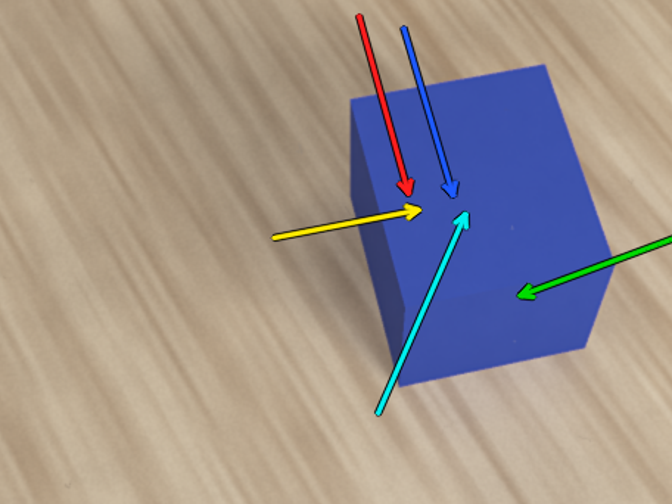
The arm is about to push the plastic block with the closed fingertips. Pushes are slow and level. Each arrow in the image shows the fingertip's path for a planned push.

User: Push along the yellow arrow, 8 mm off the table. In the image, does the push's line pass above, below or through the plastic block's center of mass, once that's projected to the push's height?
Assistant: Above it

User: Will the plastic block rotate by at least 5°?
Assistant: Yes.
